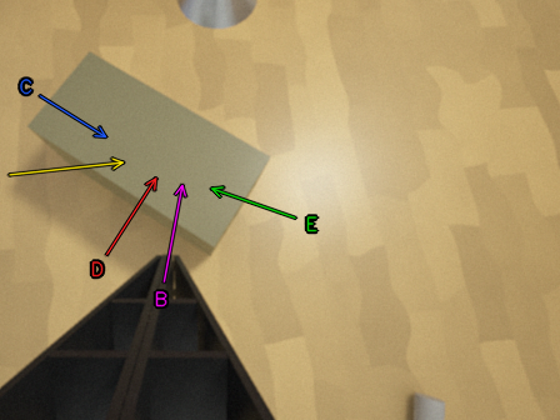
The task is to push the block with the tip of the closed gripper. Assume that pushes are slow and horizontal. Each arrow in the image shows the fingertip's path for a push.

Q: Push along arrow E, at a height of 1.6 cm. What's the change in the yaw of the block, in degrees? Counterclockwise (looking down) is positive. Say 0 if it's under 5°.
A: 0
